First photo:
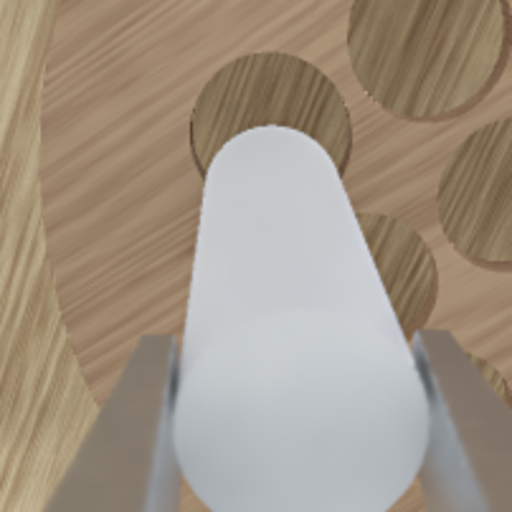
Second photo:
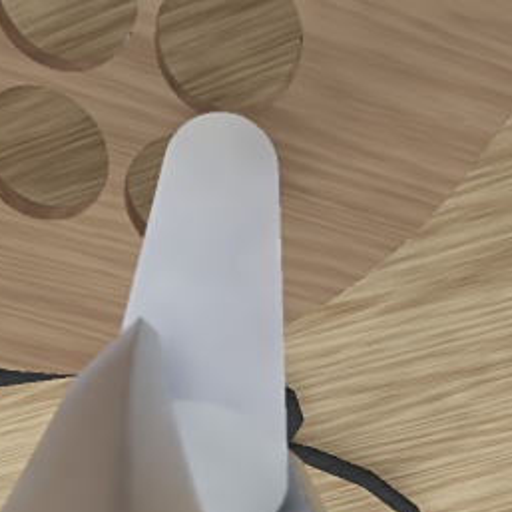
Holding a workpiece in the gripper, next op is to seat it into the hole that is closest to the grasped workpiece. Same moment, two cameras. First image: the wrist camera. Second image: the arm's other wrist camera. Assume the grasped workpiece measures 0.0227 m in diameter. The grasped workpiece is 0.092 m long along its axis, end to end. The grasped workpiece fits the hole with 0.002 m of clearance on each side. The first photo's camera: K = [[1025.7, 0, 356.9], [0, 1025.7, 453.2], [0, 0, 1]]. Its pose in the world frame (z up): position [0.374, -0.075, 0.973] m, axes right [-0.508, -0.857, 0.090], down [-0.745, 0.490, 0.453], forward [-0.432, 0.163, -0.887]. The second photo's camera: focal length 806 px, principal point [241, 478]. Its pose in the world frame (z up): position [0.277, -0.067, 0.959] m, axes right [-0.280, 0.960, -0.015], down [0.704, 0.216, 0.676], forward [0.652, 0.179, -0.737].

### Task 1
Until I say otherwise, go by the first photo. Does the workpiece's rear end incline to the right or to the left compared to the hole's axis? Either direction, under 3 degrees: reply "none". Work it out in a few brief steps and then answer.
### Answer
Tip at [273, 194]
50 mm back along its center line: [284, 286]
If it were straight, that would be at [280, 286]
The difference has a component of 4.6 px to the right
At about 8.02 px/mm, that's 4.6 / 8.02 = 0.6 mm
Its rear end leans asin(0.6 / 50) = 1° that way, so its tip points to the left
Answer: none
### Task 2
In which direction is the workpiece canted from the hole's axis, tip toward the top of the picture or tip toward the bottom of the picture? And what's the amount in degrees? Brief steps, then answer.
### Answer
Tip at [273, 194]
50 mm back along its center line: [284, 286]
If it were straight, that would be at [280, 286]
The difference has a component of 0.2 px toward the top of the picture
At about 7.73 px/mm, that's 0.2 / 7.73 = 0.0 mm
Its rear end leans asin(0.0 / 50) = 0° that way
Answer: 0 degrees
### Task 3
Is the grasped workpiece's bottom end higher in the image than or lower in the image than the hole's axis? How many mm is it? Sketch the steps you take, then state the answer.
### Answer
Tip at [273, 194], hole at [271, 138]
Gap along the axis ≈ 0.4 mm
Pushed straight in, it lands at [273, 194]
Its miss has a component of 55.7 px toward the bottom of the picture
Scale that way ≈ 6.12 px/mm
Offset = 55.7 / 6.12 = 9.1 mm
Answer: Lower, 9.1 mm
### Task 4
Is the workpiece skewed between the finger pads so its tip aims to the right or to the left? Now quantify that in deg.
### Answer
0 degrees
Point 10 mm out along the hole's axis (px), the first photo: [272, 150]
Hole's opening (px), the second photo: [188, 198]
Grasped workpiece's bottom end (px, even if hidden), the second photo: [221, 170]
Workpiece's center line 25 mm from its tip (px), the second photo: [215, 224]
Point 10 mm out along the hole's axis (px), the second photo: [185, 220]
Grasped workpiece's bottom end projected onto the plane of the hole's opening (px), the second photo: [221, 169]
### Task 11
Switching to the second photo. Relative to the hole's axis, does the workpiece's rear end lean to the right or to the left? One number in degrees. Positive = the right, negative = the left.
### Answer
-1
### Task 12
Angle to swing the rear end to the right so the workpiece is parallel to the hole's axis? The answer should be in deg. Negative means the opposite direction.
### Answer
1
